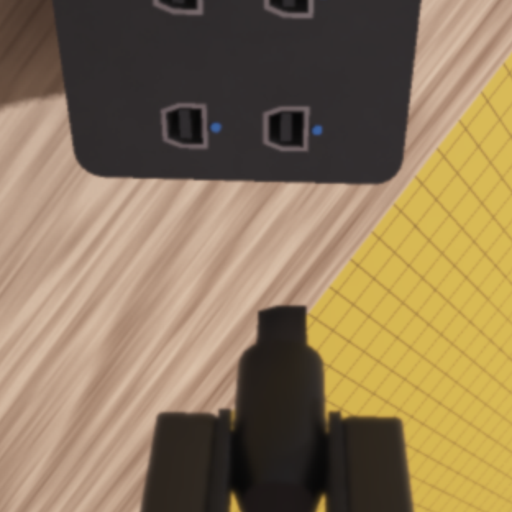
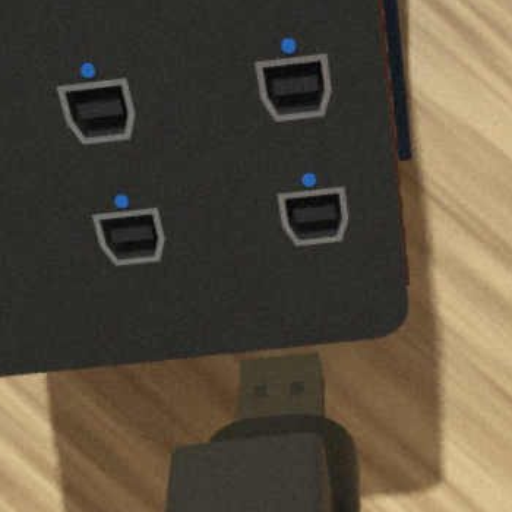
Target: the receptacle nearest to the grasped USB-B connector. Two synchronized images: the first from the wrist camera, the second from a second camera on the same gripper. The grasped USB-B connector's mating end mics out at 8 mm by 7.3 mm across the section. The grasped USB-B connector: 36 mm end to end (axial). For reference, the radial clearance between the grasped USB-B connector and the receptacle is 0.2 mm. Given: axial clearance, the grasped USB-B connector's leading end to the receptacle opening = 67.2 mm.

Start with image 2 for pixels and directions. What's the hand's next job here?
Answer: It's lined up and straight, so slide it straight in.
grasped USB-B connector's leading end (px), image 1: (282, 325)
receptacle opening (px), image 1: (286, 128)
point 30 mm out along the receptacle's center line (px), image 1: (284, 201)
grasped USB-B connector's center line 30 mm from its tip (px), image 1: (278, 471)
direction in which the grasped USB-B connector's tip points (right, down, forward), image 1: [0.00, -0.62, 0.78]
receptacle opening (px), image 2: (295, 88)
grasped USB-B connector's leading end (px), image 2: (285, 382)
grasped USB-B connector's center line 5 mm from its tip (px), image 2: (284, 413)
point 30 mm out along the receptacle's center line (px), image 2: (291, 197)
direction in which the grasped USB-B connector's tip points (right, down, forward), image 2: [0.01, -0.63, 0.77]
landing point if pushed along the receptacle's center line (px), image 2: (295, 87)
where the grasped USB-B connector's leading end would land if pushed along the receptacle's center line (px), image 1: (286, 128)
